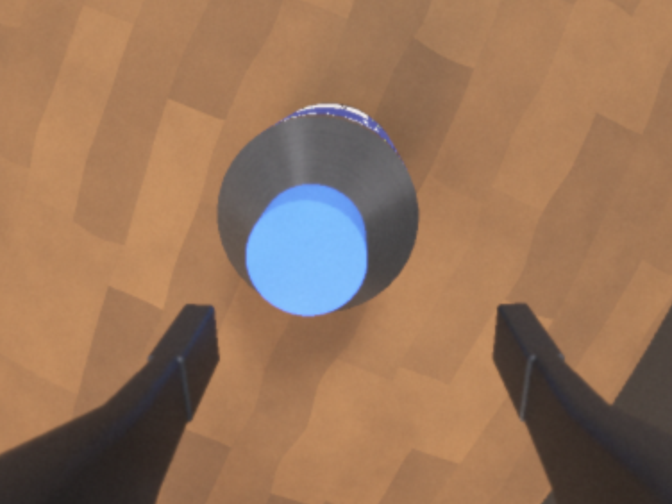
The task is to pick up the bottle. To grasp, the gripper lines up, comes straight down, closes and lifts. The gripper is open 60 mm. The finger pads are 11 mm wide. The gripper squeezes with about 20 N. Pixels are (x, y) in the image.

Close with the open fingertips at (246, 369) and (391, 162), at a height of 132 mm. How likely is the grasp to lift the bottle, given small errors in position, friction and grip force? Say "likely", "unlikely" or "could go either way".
unlikely
